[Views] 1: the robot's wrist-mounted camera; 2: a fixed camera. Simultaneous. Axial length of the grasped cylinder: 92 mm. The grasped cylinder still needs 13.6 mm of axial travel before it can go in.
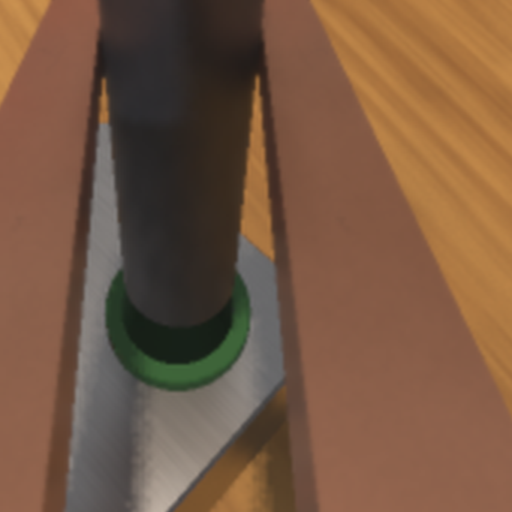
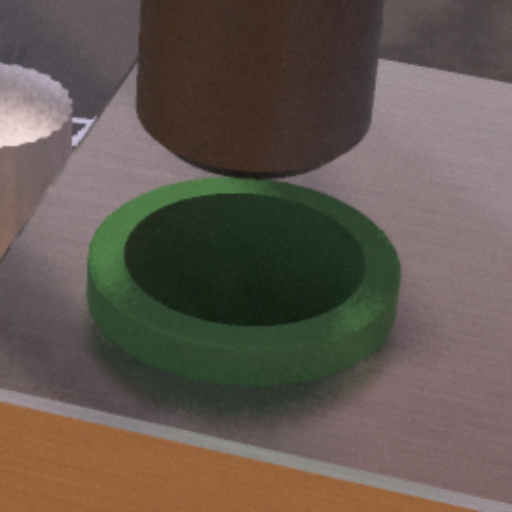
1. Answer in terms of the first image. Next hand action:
It's lined up and straight, so slide it straight in.
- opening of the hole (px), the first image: (177, 307)
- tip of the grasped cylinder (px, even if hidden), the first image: (179, 276)
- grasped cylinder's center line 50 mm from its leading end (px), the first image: (180, 121)
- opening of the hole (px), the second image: (244, 257)
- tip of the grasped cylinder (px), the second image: (251, 128)
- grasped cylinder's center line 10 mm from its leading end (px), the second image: (260, 27)
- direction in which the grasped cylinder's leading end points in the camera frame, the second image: [-0.02, 0.73, 0.69]
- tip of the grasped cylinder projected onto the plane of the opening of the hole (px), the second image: (241, 258)
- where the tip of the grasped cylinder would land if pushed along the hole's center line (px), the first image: (179, 307)

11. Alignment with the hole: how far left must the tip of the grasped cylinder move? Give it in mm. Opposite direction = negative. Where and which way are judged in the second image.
0

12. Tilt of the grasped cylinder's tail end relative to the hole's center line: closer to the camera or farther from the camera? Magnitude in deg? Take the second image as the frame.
0°

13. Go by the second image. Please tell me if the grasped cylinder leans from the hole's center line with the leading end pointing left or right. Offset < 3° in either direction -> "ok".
ok
